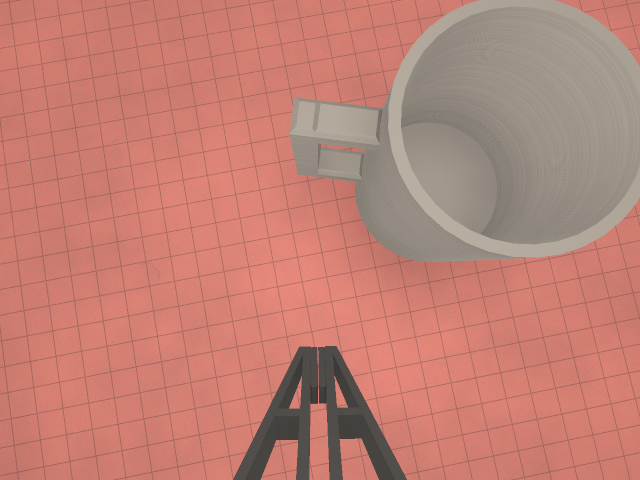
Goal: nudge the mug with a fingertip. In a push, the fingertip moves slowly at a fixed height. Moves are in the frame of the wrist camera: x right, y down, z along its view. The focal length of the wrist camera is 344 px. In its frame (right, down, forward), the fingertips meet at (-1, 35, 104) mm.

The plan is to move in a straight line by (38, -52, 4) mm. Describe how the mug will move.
It slides along with almost no turn.
